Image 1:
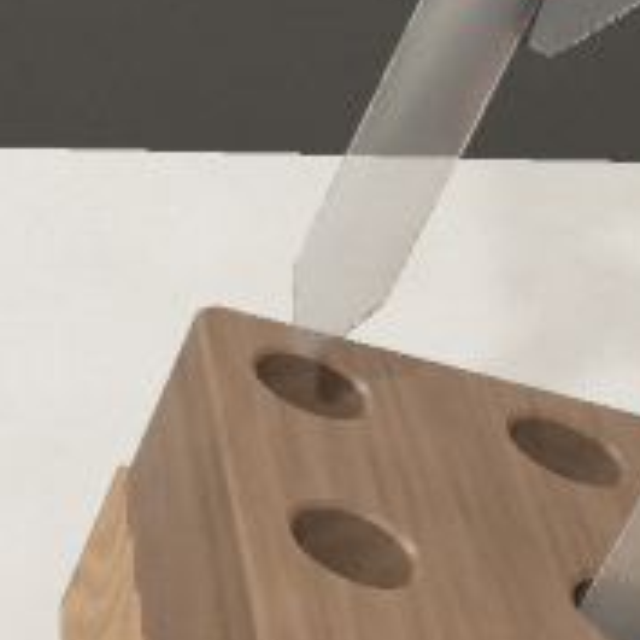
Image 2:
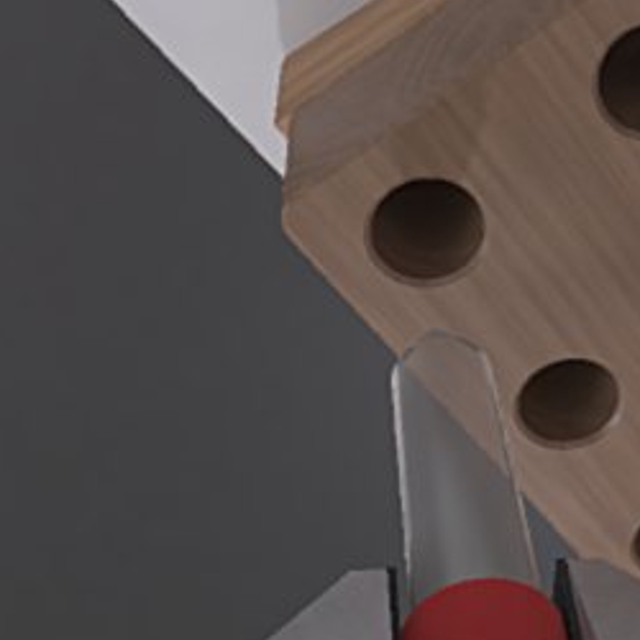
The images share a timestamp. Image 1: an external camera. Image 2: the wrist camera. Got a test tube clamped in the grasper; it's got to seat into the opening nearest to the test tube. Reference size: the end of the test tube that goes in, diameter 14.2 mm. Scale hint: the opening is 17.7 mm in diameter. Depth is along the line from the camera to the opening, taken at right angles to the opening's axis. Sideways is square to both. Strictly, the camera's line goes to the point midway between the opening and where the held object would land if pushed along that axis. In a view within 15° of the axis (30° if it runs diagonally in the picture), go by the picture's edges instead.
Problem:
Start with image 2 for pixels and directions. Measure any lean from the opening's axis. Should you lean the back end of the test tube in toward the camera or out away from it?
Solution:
away
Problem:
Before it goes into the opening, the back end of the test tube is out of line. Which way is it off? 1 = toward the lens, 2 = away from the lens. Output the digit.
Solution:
1
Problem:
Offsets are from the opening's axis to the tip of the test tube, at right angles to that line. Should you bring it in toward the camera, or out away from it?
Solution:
In toward the camera
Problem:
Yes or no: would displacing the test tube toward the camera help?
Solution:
Yes
